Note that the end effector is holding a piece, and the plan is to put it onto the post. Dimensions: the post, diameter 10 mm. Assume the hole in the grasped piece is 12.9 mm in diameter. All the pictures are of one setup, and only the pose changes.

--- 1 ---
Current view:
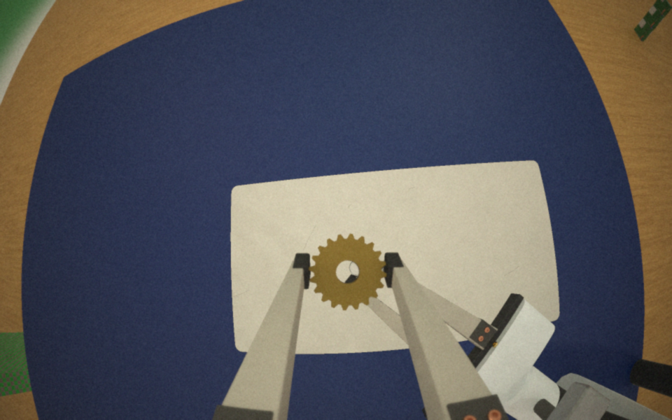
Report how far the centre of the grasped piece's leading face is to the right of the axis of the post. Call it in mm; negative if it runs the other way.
-5

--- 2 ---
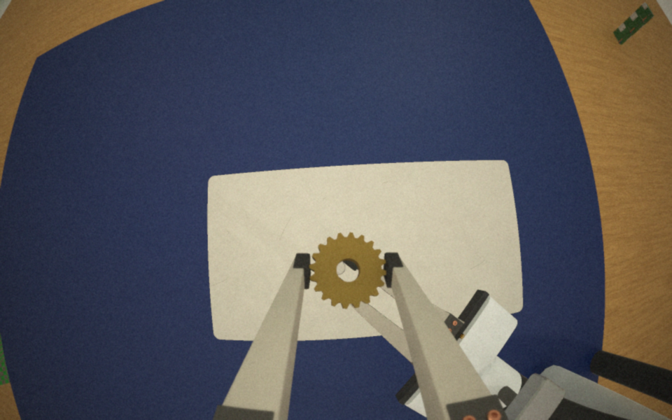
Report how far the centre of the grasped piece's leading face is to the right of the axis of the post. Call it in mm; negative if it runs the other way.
5

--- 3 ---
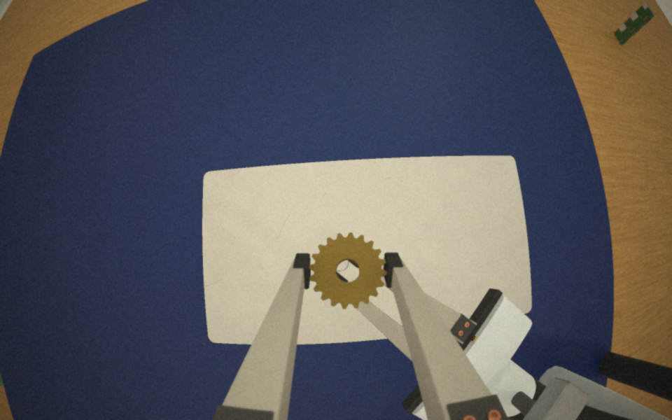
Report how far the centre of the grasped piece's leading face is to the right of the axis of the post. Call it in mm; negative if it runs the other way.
4

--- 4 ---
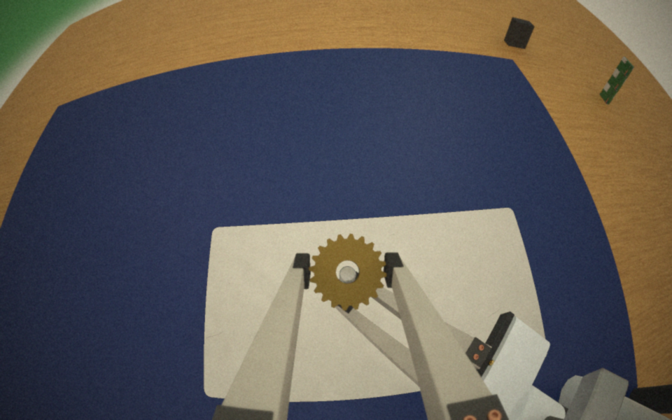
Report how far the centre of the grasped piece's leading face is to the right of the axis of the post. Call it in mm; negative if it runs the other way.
0

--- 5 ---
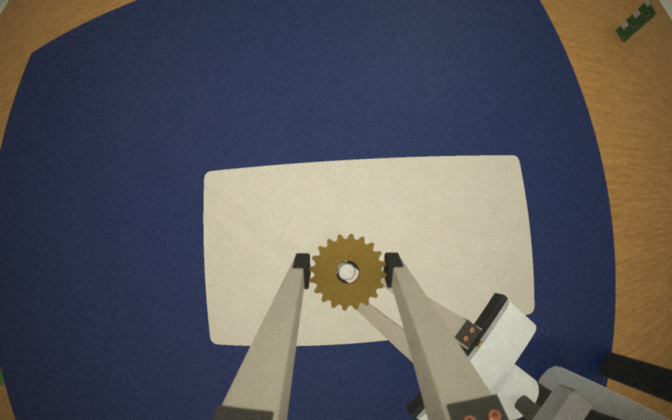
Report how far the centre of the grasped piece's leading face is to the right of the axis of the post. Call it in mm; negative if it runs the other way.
0

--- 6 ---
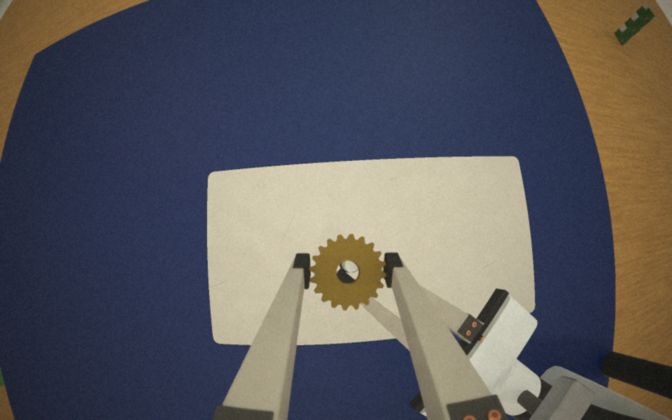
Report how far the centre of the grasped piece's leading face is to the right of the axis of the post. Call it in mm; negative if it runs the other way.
-3

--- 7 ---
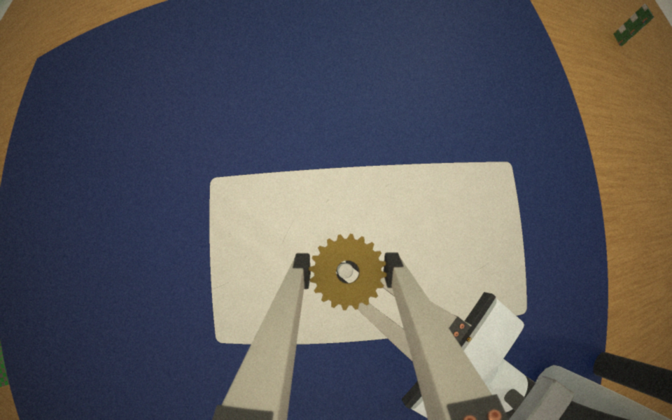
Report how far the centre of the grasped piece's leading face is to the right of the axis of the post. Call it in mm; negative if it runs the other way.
0
